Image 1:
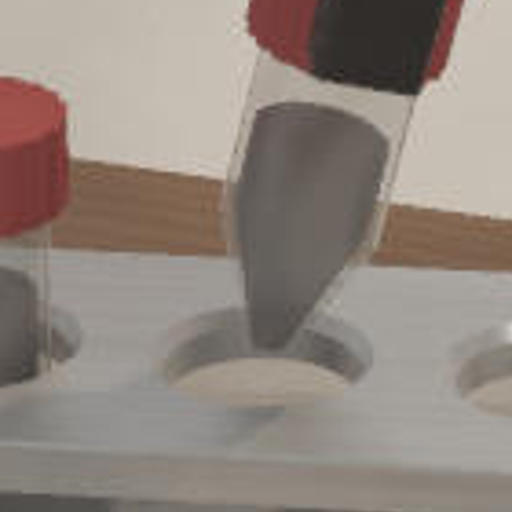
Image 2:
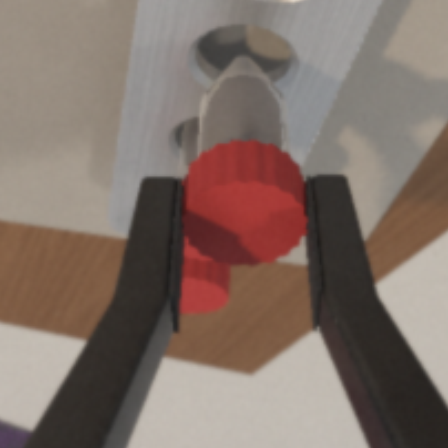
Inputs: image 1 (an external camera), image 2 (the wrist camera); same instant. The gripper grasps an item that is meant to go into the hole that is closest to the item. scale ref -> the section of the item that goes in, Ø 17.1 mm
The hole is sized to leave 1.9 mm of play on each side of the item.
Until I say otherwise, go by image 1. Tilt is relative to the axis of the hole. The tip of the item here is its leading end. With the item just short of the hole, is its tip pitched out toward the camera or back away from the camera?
Back away from the camera
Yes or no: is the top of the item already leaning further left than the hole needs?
no
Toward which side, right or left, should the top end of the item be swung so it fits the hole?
left
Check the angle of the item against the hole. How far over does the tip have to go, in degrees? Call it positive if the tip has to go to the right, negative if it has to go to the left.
+13°
